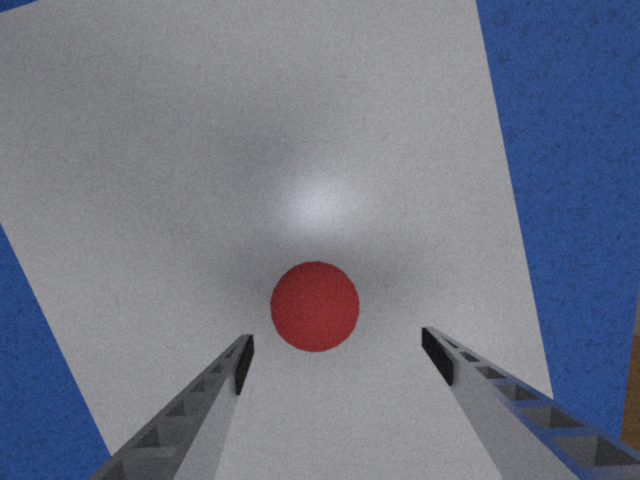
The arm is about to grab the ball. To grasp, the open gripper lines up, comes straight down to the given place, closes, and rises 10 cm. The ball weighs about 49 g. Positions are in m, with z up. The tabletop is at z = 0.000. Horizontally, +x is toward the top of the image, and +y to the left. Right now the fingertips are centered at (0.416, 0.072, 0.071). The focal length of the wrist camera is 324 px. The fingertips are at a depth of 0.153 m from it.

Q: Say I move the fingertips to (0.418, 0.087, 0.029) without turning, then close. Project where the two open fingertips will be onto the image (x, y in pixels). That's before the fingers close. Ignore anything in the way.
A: (240, 305) and (372, 300)

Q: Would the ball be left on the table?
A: No.

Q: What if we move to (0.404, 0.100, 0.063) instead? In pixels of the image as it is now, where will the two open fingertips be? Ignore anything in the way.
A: (201, 358) and (360, 352)

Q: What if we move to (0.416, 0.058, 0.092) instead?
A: (279, 366) and (470, 358)

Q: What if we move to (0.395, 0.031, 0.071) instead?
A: (339, 382) and (501, 375)
